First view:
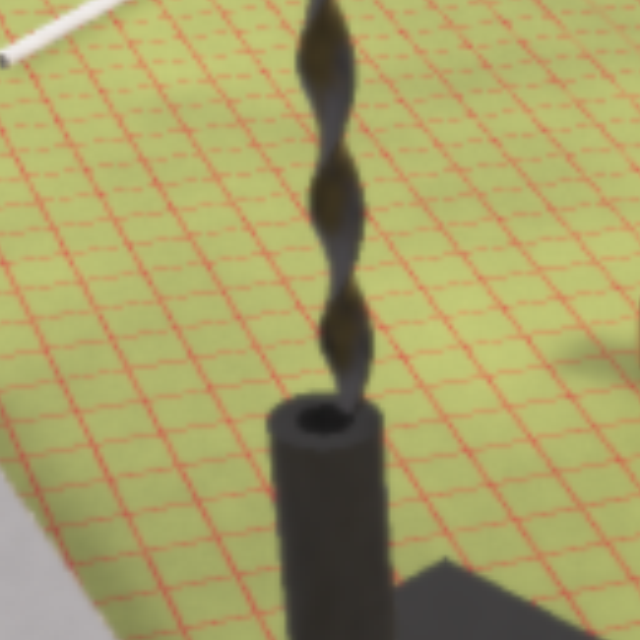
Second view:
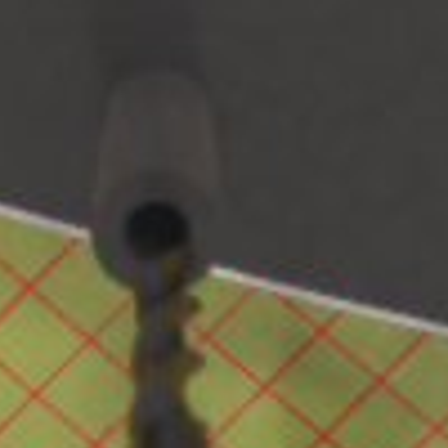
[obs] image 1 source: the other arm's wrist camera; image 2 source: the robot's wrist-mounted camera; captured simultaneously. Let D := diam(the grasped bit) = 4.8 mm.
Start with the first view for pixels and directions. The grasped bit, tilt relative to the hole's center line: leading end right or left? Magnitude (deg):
0°
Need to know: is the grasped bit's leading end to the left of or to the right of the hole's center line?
Right
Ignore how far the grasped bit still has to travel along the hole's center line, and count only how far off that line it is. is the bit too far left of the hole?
no
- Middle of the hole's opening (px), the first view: (324, 419)
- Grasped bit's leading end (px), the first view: (350, 399)
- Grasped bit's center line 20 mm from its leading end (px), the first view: (334, 182)
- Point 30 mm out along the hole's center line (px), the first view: (298, 87)
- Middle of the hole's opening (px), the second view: (156, 233)
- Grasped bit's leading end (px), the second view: (168, 268)
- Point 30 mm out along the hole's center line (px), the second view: (153, 362)
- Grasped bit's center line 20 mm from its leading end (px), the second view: (168, 353)
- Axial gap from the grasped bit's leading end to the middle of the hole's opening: 2 mm
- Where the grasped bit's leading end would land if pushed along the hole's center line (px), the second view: (168, 260)
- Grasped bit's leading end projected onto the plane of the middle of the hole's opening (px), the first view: (351, 420)
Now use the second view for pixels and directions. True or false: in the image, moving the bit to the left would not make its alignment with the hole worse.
True
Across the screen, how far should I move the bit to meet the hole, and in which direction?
1 mm to the left
